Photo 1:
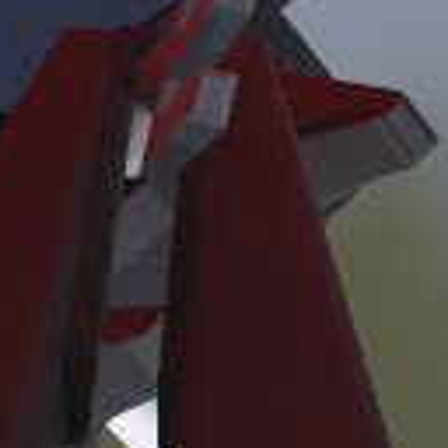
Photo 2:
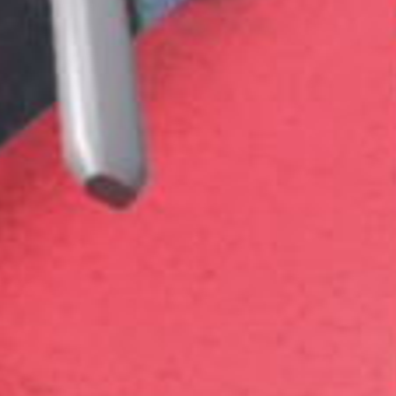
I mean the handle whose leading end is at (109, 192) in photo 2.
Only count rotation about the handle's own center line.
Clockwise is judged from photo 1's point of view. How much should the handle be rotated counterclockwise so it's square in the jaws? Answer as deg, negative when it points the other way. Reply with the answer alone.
+10
